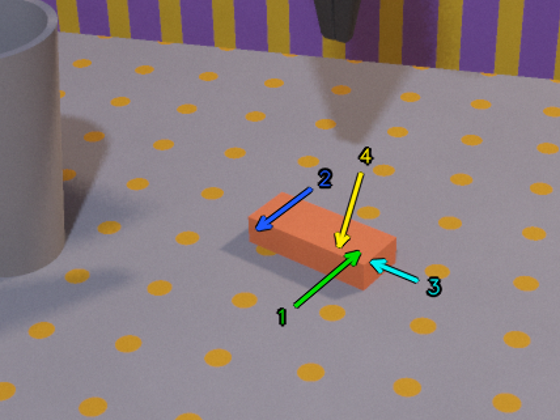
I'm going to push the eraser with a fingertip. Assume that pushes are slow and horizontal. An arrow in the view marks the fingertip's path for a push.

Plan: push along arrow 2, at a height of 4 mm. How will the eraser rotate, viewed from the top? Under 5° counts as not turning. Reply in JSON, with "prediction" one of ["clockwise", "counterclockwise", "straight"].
{"prediction": "counterclockwise"}
